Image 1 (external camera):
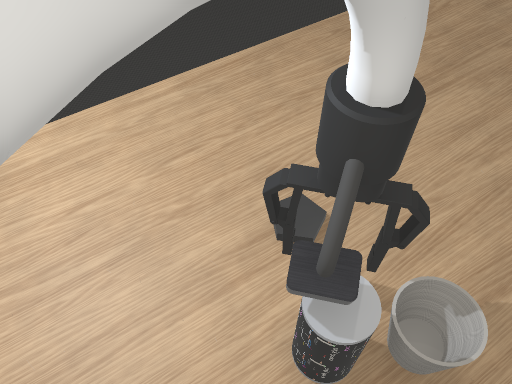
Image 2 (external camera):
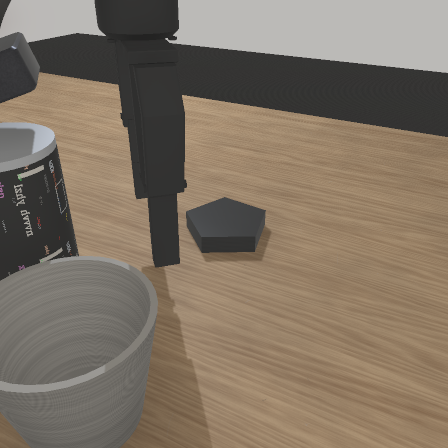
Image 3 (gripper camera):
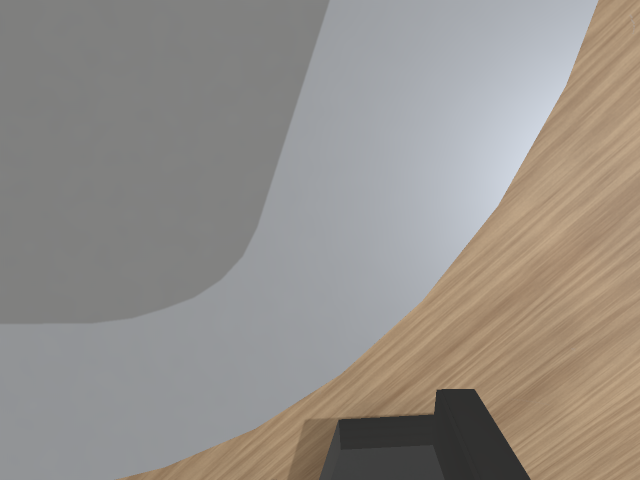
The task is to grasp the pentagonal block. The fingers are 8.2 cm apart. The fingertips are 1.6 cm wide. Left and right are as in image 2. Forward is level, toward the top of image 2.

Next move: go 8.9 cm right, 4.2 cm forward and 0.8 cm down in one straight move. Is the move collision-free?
Yes.
